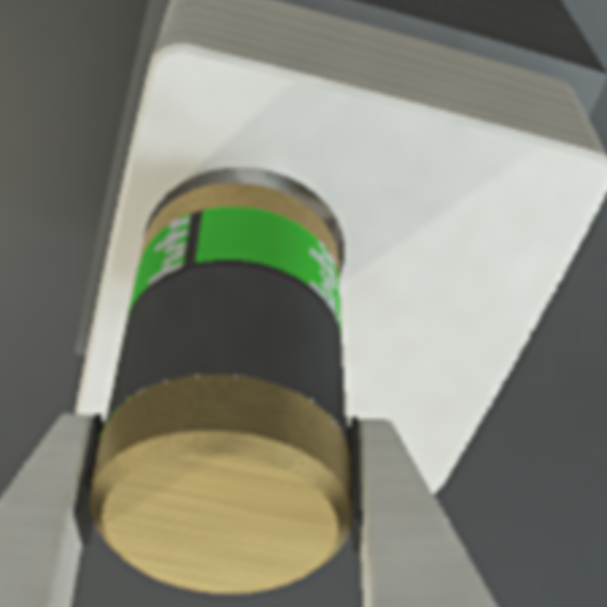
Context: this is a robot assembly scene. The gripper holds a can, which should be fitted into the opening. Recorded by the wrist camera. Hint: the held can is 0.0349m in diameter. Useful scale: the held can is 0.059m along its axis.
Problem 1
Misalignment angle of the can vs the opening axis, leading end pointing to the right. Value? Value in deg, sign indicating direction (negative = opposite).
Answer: 0

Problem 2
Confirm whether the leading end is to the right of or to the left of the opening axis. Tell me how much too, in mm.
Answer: 0.7 mm left

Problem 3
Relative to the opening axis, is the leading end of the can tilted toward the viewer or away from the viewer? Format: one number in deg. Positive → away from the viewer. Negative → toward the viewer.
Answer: 0

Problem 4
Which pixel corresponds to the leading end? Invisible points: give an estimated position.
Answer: (239,258)

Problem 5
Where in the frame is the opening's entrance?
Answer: (243,252)

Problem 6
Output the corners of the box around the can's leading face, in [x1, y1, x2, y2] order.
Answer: [153, 186, 325, 323]

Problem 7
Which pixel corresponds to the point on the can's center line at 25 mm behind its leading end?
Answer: (232,354)

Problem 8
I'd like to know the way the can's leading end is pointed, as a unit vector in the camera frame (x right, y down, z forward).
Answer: [0.00, -0.51, 0.86]

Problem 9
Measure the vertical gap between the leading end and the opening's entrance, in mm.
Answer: 1.8

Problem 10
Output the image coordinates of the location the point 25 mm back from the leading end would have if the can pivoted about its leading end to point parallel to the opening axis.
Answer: (231,354)

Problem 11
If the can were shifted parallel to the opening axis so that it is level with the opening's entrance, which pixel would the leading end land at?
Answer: (240,252)
